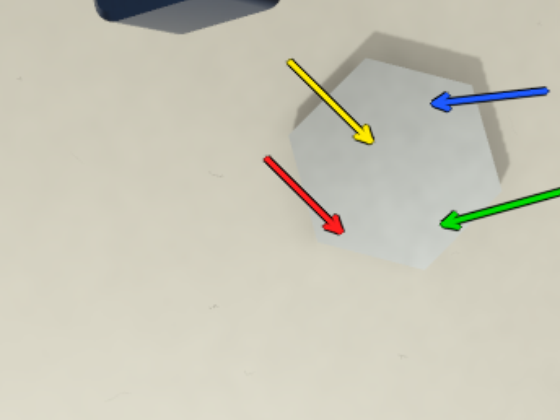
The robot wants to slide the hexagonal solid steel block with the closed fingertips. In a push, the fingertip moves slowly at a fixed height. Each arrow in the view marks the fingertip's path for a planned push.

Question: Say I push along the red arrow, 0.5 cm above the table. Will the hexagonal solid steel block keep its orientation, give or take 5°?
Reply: No
